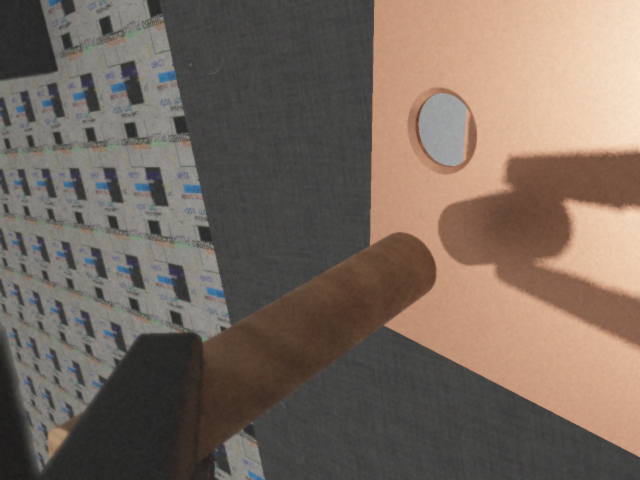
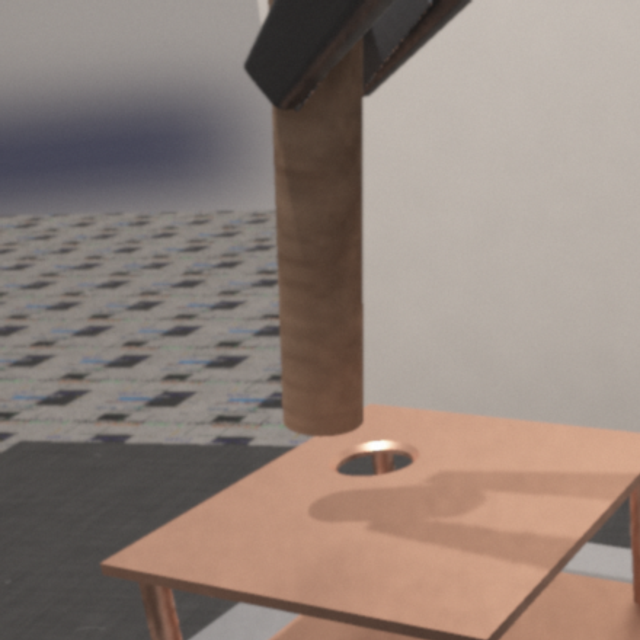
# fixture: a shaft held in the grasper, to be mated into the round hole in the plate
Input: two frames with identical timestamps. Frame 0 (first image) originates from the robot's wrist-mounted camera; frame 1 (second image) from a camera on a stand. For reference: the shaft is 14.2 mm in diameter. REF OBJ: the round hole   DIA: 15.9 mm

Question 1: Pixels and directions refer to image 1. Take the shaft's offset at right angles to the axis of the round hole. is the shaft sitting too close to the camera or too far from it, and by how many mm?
too far from the camera, 6.0 mm
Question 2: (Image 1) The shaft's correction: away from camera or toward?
Toward the camera.
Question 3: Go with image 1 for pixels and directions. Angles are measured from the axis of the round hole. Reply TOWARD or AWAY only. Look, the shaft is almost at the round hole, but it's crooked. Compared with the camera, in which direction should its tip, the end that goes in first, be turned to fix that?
TOWARD
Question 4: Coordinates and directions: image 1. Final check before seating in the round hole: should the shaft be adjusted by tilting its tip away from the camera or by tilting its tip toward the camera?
It should be adjusted by tilting its tip 7.1° toward the camera.
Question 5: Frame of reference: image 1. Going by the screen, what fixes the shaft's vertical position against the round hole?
Bring it higher
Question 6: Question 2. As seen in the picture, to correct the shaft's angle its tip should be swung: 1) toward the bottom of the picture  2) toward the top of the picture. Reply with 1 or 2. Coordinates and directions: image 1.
1
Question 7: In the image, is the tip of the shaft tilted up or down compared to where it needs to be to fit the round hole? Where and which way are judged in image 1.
up
